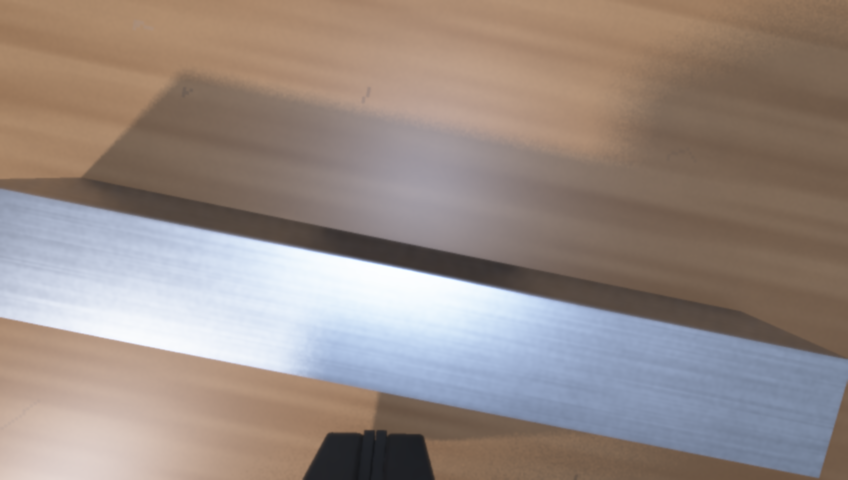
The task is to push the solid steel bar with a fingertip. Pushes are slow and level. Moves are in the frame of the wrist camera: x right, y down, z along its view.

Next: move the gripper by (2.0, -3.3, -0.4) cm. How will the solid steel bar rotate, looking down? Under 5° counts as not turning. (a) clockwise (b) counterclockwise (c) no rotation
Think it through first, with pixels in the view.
The push goes from (376, 457) to (490, 274).
In the view, it goes mostly up.
The center of mass is at (403, 308). Projected to the push's height, it's at (404, 302).
The push's line passes right of the center of mass.
Pushing up, right of the center of mass, turns it counterclockwise.
Answer: b
